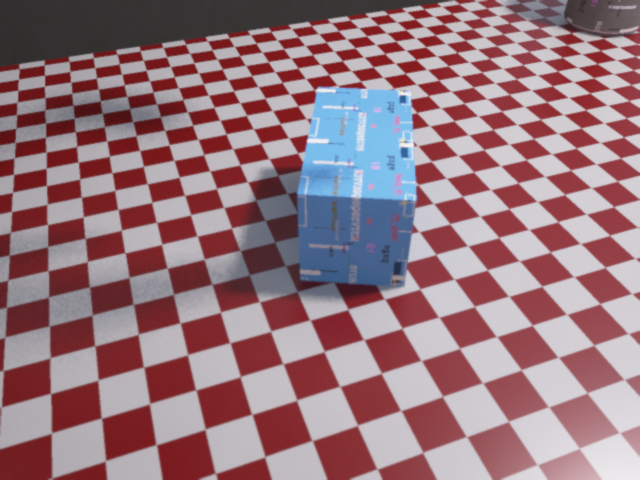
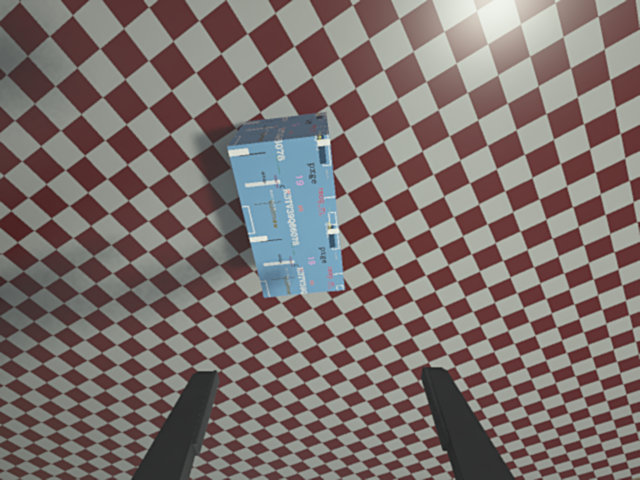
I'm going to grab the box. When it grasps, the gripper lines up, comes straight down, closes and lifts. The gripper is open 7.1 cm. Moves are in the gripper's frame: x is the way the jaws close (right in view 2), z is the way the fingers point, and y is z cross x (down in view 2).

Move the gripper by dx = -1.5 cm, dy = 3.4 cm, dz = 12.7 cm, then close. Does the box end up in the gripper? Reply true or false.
true
